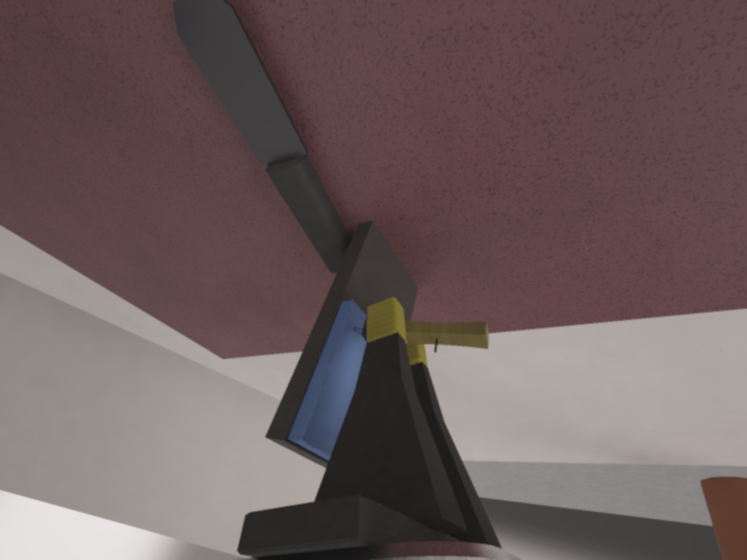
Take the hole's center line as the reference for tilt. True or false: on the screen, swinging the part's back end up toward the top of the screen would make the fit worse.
False
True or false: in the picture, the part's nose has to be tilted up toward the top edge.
False
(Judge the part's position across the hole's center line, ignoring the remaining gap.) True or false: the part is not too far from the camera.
True
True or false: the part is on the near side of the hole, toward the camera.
True
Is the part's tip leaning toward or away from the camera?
It's leaning toward the camera.
